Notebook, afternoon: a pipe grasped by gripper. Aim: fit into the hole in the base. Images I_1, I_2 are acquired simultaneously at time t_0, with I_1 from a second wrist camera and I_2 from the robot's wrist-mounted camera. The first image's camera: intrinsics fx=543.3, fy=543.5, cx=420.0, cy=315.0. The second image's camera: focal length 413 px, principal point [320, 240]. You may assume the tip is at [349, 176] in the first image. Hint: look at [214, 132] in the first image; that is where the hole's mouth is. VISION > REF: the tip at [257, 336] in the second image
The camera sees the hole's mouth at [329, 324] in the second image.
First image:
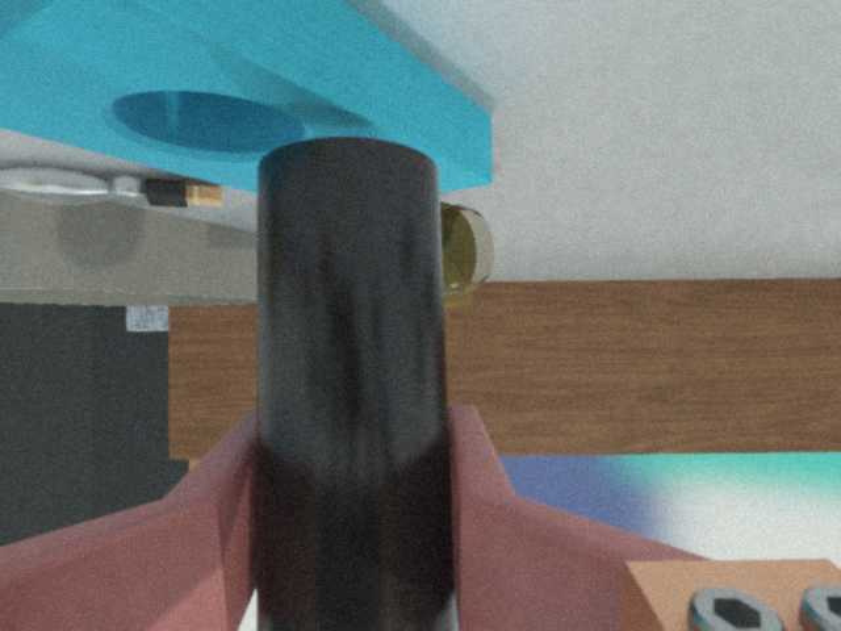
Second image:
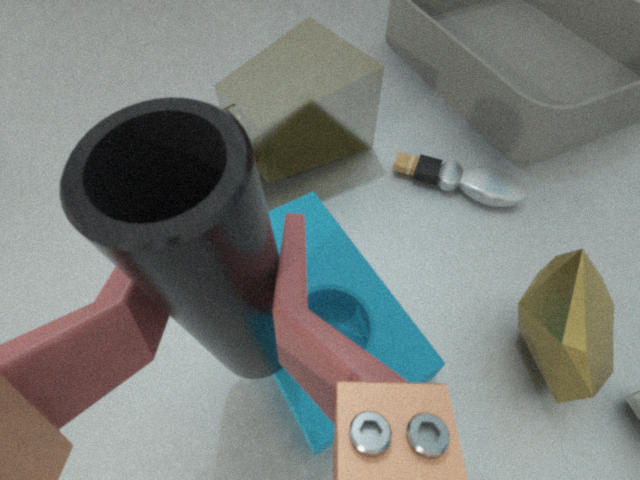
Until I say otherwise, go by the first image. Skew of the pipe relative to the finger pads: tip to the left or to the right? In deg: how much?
1 deg left

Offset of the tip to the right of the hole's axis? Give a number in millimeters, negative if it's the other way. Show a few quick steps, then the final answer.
Tip at [349, 176], hole at [214, 132]
Gap along the axis ≈ 10.7 mm
Pushed straight in, it lands at [349, 110]
Its miss has a component of 135.4 px to the right
Scale that way ≈ 6.12 px/mm
Offset = 135.4 / 6.12 = 22.1 mm
=> +22.1

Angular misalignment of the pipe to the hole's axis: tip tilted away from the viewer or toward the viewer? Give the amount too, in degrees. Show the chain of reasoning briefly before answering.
Tip at [349, 176]
50 mm back along its center line: [356, 498]
If it were straight, that would be at [352, 490]
The difference has a component of 10.9 px toward the viewer
At about 2.11 px/mm, that's 10.9 / 2.11 = 5.2 mm
Its rear end leans asin(5.2 / 50) = 6° that way, so its tip points away from the viewer
=> 6 deg away

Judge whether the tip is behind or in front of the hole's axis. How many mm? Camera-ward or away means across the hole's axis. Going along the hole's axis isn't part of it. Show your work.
The first image: tip at [349, 176], hole at [214, 132]
The second image: tip at [257, 336], hole at [329, 324]
Let g be the gap along the axis, d the offset away from the first image's camera, and s the offset to the right in the first image
s ≈ 22.1 mm
In the first image it looks 4.4 mm out along the axis: 0.95 g + 0.32 d - 0.03 s = 4.4
In the second image it looks -5.5 mm out along the axis: 0.39 g + 0.9 d + 0.19 s = -5.5
Solving: g = 10.5 mm, d = -15.3 mm
=> 15.3 mm in front

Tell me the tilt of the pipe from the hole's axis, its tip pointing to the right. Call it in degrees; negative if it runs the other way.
0
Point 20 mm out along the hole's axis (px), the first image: [214, 244]
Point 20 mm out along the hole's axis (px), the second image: [330, 301]
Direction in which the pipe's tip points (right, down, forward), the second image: [0.02, 0.48, 0.88]
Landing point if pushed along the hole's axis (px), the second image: [260, 347]

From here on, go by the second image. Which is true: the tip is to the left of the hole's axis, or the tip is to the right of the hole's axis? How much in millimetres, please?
26.5 mm left

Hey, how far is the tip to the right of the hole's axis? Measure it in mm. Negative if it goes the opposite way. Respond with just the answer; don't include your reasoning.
-26.5

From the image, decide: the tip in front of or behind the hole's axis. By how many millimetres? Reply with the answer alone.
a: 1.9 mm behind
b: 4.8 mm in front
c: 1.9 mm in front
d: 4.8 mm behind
b
